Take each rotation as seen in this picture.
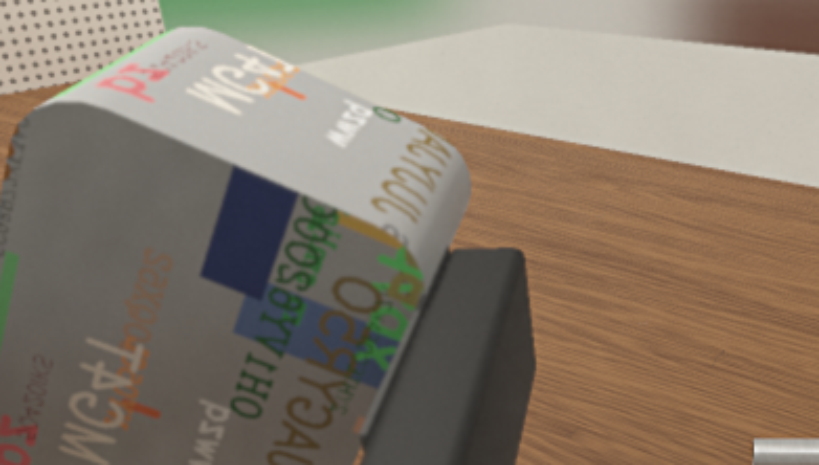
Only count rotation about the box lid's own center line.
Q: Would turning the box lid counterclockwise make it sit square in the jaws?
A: Yes
